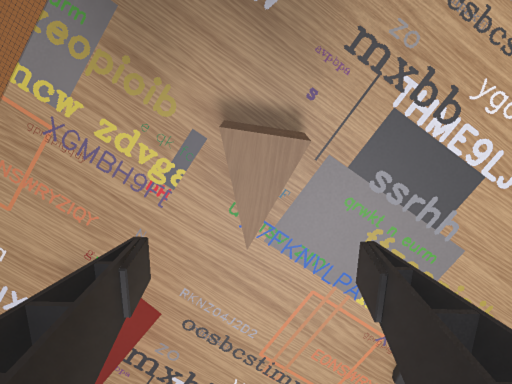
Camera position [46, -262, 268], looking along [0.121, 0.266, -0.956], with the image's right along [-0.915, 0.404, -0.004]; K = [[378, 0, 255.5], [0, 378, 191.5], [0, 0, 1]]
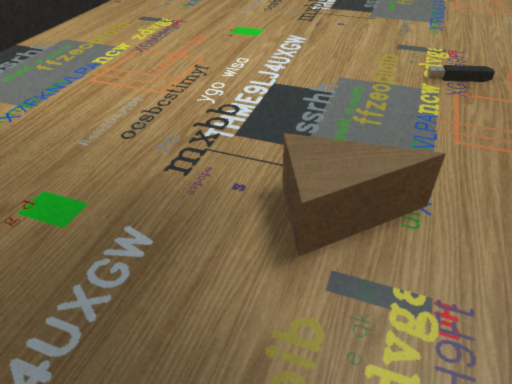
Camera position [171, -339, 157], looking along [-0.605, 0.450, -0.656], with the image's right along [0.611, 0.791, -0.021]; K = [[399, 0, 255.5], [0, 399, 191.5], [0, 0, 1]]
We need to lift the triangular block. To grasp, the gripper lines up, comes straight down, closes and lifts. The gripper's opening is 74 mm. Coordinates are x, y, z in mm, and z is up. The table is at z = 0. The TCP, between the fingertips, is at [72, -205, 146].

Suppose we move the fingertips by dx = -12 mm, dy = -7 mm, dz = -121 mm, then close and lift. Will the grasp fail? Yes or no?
No

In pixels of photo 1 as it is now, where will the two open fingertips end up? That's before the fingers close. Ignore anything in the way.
[211, 158] and [324, 160]

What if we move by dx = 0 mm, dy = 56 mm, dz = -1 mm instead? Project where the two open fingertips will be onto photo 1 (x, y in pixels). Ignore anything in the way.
[217, 373] and [403, 376]

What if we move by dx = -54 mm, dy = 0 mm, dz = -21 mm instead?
[286, 183] and [475, 187]

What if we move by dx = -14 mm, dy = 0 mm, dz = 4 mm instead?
[182, 248] and [398, 253]

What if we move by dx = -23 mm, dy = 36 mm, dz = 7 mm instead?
[249, 328] and [457, 332]
